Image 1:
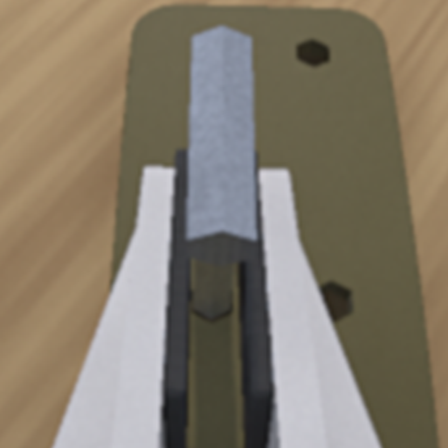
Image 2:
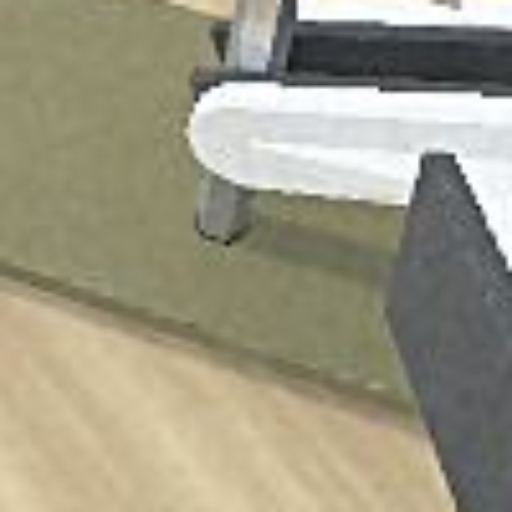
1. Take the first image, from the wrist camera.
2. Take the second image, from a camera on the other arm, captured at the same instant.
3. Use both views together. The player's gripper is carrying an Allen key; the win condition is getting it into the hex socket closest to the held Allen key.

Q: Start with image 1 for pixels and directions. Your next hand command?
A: It's lined up and straight, so slide it straight in.
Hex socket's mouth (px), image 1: (212, 301)
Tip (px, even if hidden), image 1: (211, 300)
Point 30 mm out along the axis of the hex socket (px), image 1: (215, 211)
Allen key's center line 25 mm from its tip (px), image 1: (214, 228)
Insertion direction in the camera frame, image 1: [-0.05, 0.58, 0.81]
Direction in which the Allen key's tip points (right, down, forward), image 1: [-0.05, 0.58, 0.81]
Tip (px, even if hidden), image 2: (220, 221)
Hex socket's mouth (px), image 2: (221, 221)
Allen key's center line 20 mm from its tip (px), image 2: (238, 135)
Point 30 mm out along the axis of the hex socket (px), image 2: (249, 88)
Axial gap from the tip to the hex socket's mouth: 0 mm
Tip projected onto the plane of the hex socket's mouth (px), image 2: (220, 221)
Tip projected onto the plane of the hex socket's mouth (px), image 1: (211, 300)
